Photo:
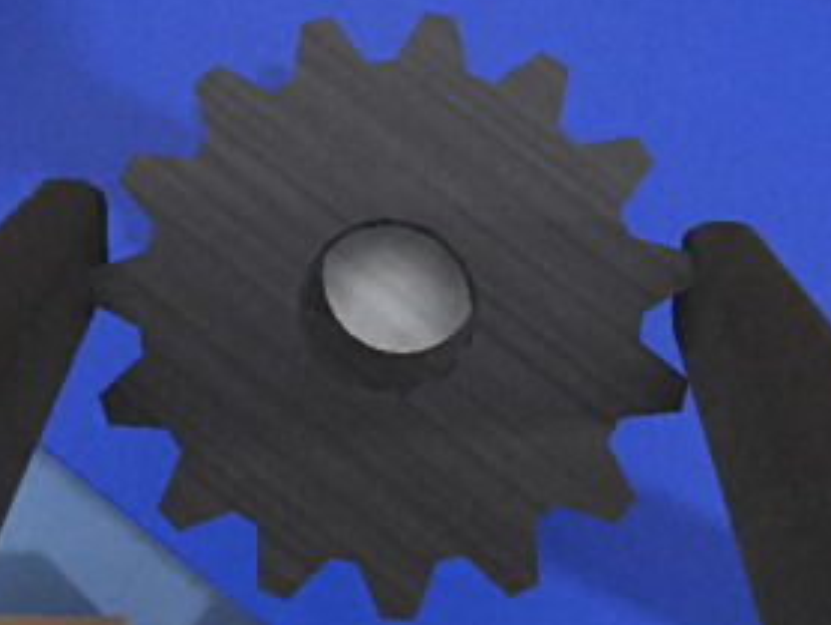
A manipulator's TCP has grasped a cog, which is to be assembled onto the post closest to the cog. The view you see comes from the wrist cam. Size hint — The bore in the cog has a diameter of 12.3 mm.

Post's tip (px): [401, 273]
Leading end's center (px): [387, 308]
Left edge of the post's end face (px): [323, 273]
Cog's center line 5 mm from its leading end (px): [387, 308]

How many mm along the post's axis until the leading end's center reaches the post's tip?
Unclear when looking along the axis: about 0 to 5 mm. A look from the side would settle it.
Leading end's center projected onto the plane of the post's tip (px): [386, 308]
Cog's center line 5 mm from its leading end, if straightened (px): [388, 308]

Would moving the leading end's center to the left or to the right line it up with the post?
Right

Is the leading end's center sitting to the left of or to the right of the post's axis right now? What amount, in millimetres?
Left, 1 mm

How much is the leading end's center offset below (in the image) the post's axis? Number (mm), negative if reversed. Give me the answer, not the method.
3

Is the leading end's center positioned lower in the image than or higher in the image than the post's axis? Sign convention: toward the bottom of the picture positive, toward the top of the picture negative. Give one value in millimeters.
3
